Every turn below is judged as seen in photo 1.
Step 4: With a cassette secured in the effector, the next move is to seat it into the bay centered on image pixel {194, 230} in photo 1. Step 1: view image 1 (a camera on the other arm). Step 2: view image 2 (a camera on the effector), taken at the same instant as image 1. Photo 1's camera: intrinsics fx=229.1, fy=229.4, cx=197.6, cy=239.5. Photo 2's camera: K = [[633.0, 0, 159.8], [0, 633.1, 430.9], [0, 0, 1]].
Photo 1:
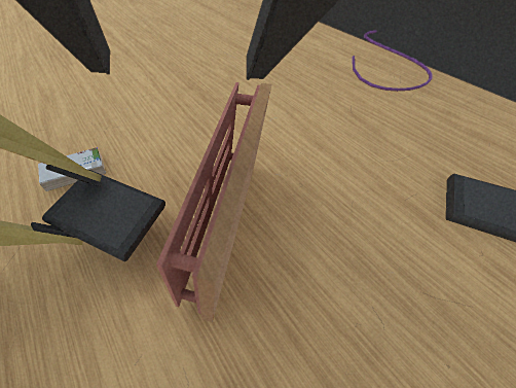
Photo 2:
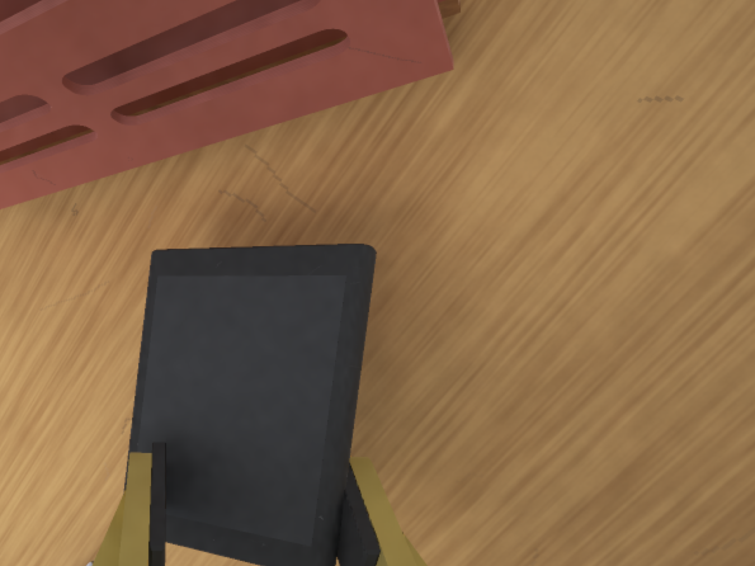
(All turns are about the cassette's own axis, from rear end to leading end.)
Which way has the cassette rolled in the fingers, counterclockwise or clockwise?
clockwise
